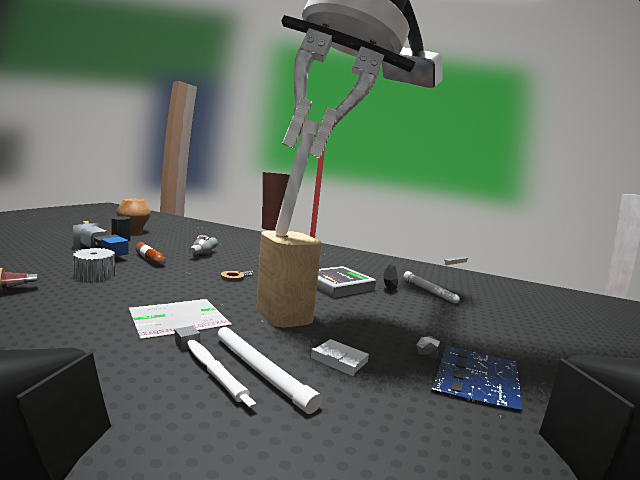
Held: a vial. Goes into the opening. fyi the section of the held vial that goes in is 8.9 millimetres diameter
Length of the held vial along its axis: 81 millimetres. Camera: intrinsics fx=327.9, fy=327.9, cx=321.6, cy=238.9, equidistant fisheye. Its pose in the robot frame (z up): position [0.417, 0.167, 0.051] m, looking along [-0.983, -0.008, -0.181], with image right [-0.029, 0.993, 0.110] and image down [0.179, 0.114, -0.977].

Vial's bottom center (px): (280, 236)
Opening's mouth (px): (282, 235)
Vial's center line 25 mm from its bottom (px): (289, 201)
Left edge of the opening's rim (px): (275, 234)
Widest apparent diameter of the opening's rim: 14 px
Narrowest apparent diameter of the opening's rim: 3 px
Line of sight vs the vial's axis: 78°
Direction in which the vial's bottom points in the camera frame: [-0.28, 0.94, 0.18]
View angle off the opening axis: 80°
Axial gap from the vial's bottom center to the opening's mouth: 0.3 mm
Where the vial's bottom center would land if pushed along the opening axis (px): (280, 236)
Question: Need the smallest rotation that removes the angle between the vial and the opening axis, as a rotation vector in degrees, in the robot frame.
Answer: [10, 0, 0]
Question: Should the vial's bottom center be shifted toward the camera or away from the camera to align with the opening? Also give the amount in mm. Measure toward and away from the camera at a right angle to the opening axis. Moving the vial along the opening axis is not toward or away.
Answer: Hard to tell from this view: somewhere between 5.0 mm toward and 12.0 mm away. I'd look again from closer, or from another side.
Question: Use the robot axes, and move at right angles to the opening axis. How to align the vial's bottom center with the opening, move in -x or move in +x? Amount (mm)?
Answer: Can't tell exactly from this view: somewhere between 17.0 mm -x and 3.0 mm -x. I'd look again from closer, or from another side.
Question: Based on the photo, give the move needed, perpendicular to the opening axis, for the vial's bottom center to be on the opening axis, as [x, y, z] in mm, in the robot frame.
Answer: [-5.8, 0.6, 0.0]
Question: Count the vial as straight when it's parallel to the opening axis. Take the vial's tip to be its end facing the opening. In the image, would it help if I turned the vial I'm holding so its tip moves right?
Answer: Yes
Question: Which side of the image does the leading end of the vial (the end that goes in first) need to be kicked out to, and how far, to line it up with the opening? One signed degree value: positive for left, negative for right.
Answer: -10°
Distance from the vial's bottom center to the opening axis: 5.8 mm
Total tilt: 10°
